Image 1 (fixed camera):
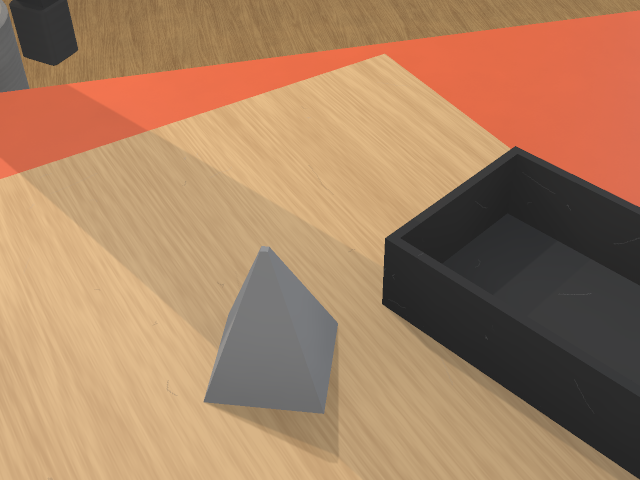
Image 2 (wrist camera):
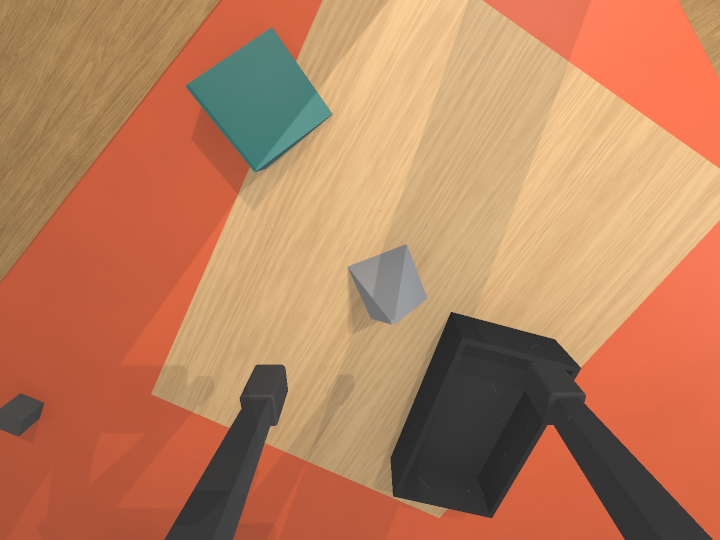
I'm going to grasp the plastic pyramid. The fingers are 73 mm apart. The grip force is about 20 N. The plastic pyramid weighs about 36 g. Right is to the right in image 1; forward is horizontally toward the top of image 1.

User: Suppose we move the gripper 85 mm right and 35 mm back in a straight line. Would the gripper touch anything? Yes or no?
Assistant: No
